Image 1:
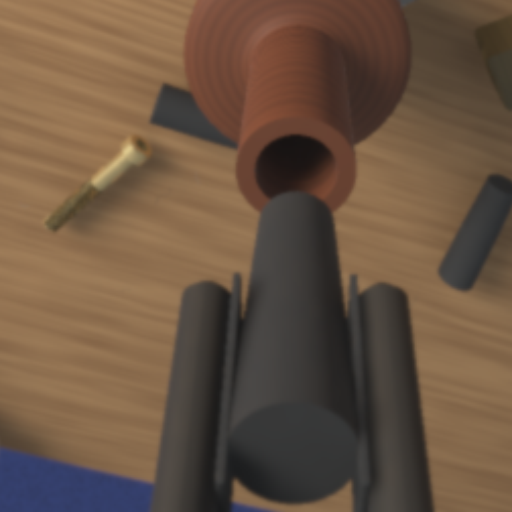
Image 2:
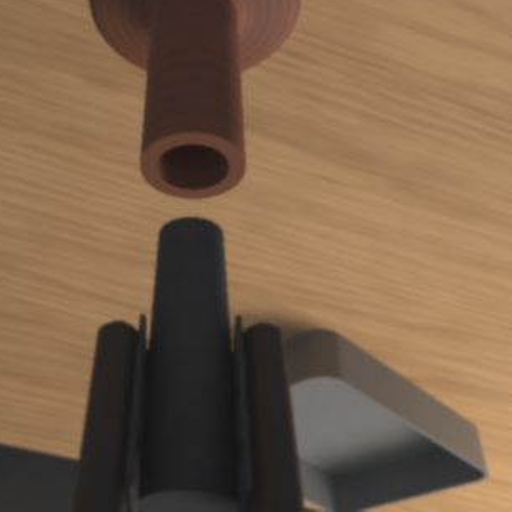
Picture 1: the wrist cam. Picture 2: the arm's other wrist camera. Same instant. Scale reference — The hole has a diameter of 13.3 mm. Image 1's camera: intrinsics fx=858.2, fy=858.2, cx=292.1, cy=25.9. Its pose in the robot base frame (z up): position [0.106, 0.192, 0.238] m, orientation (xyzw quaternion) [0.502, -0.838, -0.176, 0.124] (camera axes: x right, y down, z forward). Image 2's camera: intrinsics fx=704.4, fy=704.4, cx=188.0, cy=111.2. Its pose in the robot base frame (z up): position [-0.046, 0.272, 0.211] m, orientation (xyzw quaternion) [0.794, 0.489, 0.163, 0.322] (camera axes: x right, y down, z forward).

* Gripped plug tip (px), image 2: [191, 235]
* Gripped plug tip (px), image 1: [296, 224]
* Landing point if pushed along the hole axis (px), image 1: [297, 173]
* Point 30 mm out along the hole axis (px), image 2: [191, 321]
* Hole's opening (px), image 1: [296, 171]
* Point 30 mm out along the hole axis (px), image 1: [294, 291]
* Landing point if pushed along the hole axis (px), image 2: [192, 166]
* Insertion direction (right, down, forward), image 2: [0.01, -0.73, 0.68]
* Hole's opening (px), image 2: [192, 167]
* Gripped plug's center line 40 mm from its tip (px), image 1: [293, 449]
